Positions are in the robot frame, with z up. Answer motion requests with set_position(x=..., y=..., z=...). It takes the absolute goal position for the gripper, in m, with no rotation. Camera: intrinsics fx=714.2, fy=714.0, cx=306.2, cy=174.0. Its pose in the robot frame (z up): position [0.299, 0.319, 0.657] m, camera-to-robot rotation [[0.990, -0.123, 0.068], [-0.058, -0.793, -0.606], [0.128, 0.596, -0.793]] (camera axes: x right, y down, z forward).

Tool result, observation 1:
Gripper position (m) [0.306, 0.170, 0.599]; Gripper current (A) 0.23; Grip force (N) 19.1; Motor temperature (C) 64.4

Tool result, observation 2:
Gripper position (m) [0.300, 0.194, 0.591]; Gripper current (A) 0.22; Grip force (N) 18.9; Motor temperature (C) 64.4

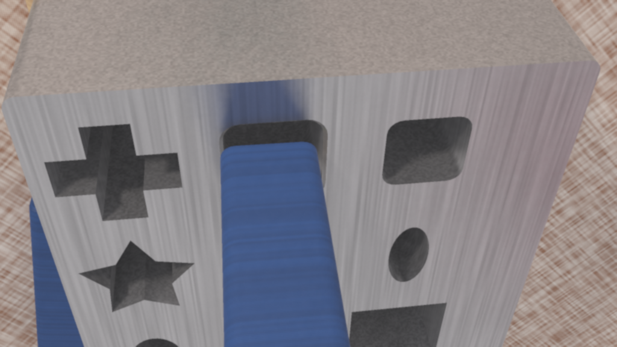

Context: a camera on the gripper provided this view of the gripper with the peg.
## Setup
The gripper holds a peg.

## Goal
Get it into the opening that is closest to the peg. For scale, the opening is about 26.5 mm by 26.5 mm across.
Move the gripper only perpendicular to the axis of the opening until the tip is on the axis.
set_position(x=0.302, y=0.195, z=0.591)
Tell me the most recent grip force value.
18.9 N
